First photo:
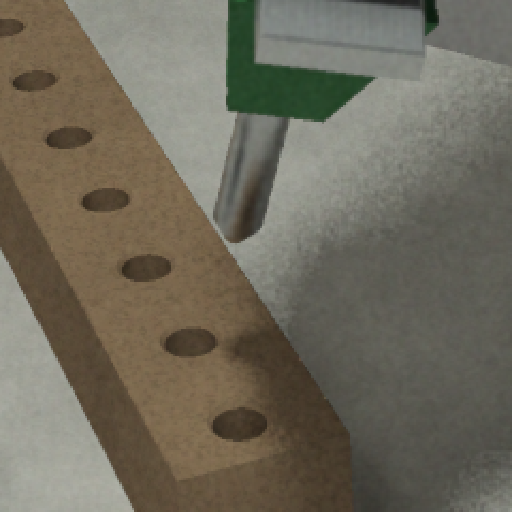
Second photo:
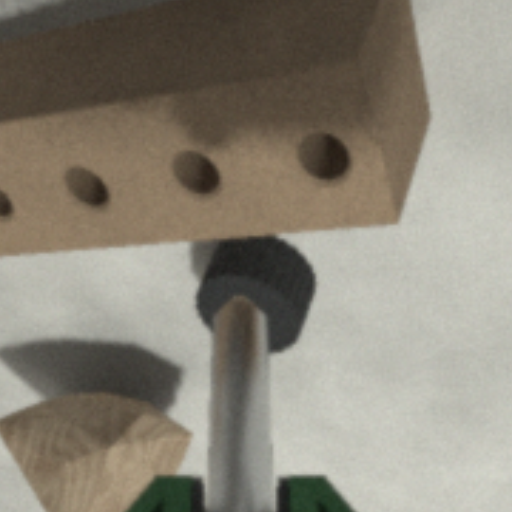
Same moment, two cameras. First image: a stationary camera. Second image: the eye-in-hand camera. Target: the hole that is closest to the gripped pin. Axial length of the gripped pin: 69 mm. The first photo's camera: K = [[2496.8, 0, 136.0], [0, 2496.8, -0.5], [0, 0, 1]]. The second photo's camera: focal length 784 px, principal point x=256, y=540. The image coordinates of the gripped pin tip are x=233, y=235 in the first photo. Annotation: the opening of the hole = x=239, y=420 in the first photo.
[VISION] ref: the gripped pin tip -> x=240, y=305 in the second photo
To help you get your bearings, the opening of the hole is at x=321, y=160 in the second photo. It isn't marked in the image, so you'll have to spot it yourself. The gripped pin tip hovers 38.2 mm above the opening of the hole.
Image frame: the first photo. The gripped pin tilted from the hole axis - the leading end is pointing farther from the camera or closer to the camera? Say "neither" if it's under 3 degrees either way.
Farther
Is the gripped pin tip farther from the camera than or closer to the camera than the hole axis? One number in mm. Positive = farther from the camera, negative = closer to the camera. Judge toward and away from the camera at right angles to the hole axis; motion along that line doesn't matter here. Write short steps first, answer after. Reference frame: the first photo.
The first photo: leading end at x=233, y=235, hole at x=239, y=420
The second photo: leading end at x=240, y=305, hole at x=321, y=160
Let g be the gap along the axis, d the offset away from the first photo's camera, and s the offset to the right in the first photo
s ≈ 1.4 mm
In the first photo it looks 32.4 mm out along the axis: 0.79 g + 0.62 d = 32.4
In the second photo it looks -4.1 mm across the axis (right is positive): -0.96 d - 0.29 s = -4.1
Solving: g = 38.0 mm, d = 3.8 mm
So: +3.8
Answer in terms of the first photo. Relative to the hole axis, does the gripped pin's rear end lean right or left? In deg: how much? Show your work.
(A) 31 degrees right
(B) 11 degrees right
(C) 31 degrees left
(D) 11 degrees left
Leading end at x=233, y=235
30 mm back along its center line: x=261, y=126
If it were straight, that would be at x=223, y=90
The difference has a component of 34.4 px right
At about 5.86 px/mm, that's 34.4 / 5.86 = 5.9 mm
Its rear end leans asin(5.9 / 30) = 11° that way, so its leading end points left
So: B
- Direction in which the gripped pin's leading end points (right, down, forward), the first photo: [-0.12, 0.68, 0.72]
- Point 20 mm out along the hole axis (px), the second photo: x=292, y=237
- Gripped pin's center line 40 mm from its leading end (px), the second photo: x=240, y=489
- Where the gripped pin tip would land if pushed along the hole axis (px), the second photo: x=301, y=150
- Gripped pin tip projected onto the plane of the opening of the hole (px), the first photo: x=246, y=407
